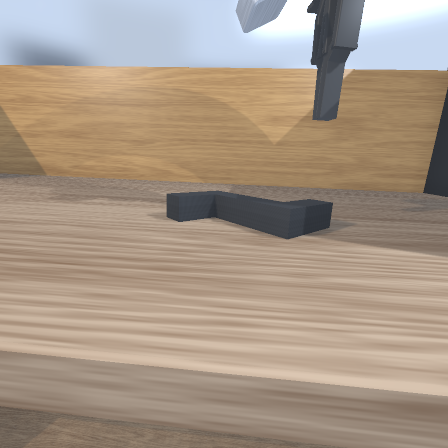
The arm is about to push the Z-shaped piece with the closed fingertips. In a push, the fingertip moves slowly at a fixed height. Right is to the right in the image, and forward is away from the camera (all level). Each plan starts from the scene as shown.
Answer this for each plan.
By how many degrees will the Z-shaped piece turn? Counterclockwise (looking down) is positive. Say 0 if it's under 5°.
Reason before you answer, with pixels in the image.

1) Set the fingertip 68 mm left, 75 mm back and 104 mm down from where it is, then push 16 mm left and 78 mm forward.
Center of mass: (246, 210)
Path: (266, 224) to (243, 208)
Looking along the push, its line passes 1 mm right of the center of mass.
The fingertip meets that side 61° from head-on, so it slides along it, and the force ends up right of the center of mass.
That turns it counterclockwise.
Answer: 26

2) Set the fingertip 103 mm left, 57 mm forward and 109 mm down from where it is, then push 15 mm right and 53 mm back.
Center of mass: (246, 210)
Path: (226, 204) to (238, 212)
Looking along the push, its line passes 2 mm right of the center of mass.
The fingertip meets that side 65° from head-on, so it slides along it, and the force ends up right of the center of mass.
That turns it counterclockwise.
Answer: 15

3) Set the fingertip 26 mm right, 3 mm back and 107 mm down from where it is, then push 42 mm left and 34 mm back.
Center of mass: (246, 210)
Path: (334, 215) to (308, 220)
Looking along the push, its line passes 58 mm left of the center of mass.
Pushing on the left turns it clockwise.
Answer: -17

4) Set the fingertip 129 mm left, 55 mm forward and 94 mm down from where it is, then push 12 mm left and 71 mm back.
Center of mass: (246, 210)
Path: (208, 193) to (194, 200)
Looking along the push, its line passes 58 mm right of the center of mass.
Pushing on the right turns it counterclockwise.
Answer: 28

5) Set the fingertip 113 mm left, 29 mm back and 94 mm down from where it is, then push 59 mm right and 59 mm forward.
Center of mass: (246, 210)
Path: (218, 204) to (264, 198)
Looking along the push, its line passes 12 mm left of the center of mass.
Pushing on the left turns it clockwise.
Answer: -42

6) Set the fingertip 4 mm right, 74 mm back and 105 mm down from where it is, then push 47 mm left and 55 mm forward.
Center of mass: (246, 210)
Path: (344, 228) to (279, 214)
Looking along the push, its line passes 26 mm right of the center of mass.
Pushing on the right turns it counterclockwise.
Answer: 11
